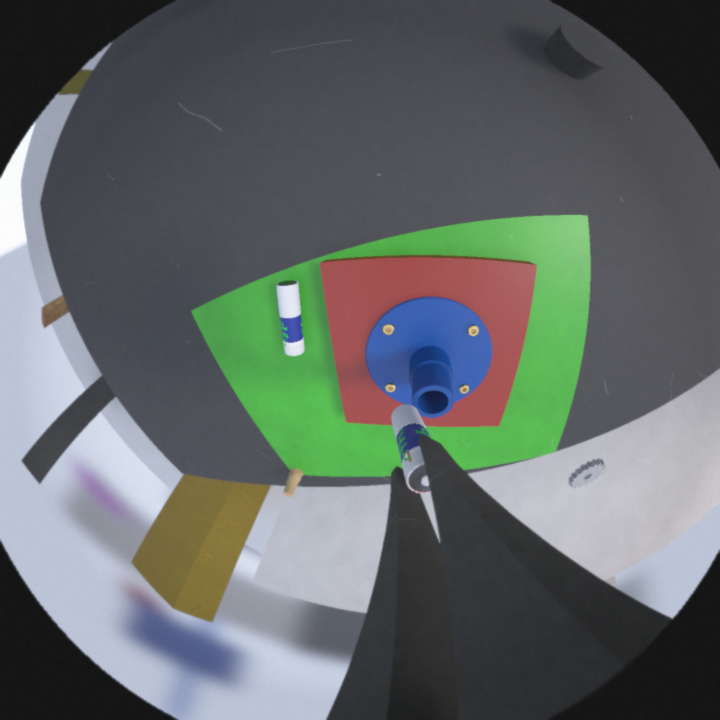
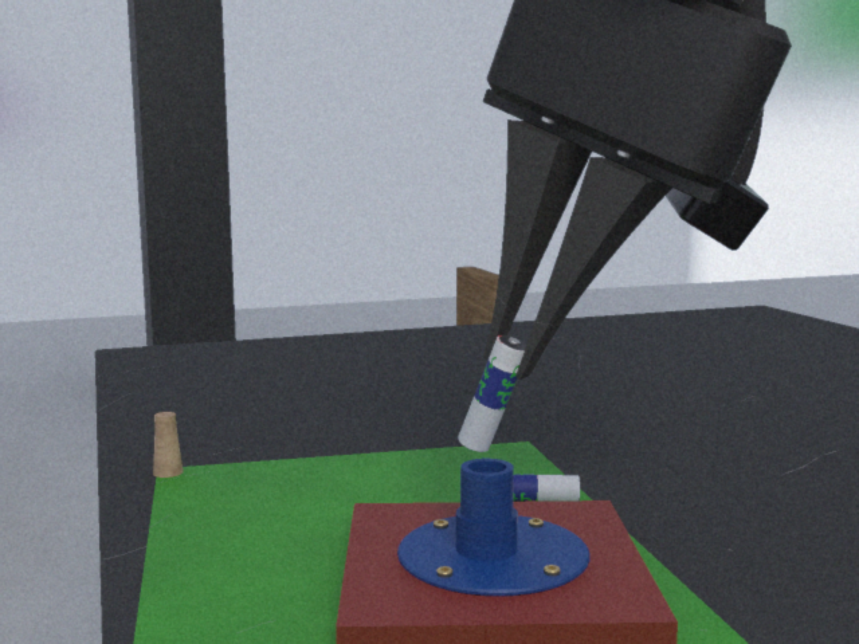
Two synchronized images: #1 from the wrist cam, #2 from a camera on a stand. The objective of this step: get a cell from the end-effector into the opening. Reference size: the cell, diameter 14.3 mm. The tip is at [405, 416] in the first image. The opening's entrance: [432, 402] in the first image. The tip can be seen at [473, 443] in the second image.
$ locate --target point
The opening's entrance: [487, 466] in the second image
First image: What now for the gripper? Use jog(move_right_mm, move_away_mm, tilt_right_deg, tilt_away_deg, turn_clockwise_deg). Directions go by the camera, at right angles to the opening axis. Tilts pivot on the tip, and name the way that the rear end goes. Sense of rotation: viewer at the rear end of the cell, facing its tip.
jog(14.4, -4.1, -12, 18, 0)
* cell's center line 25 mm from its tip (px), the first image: [414, 441]
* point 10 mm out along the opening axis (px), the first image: [433, 416]
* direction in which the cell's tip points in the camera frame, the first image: [0.00, -0.22, 0.98]
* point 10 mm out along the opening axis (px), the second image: [487, 443]
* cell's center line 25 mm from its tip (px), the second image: [493, 394]
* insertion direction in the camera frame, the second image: [0.00, 0.98, 0.18]
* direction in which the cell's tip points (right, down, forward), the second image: [-0.32, 0.88, 0.35]
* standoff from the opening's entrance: 5.9 mm
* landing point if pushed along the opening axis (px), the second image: [473, 456]
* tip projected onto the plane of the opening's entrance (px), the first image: [405, 408]
